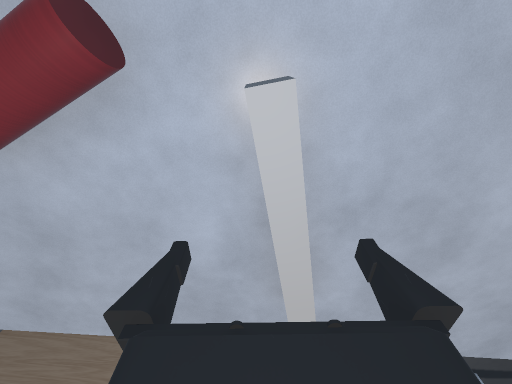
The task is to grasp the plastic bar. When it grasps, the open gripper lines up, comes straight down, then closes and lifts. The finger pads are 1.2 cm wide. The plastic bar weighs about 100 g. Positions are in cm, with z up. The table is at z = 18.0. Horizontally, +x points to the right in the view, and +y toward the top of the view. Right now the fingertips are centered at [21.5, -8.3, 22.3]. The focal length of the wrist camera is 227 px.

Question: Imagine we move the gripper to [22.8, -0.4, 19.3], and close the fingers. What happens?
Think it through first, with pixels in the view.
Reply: Open fingertips: [207, 95] and [393, 93]
Their height above the table: 1.3 cm
Way in: clear.
The fingers overlap it by 1.1 cm from their tips.
Width at the pads: 2.4 cm
Once gripped, the pads press on it about 5° from head-on.
Weight: about 100 g
Center of mass: [288, 231], 9.3 cm horizontally from the middle of where it's gripped
The pads can hold that.
Answer: It's held firmly, and lifts cleanly.
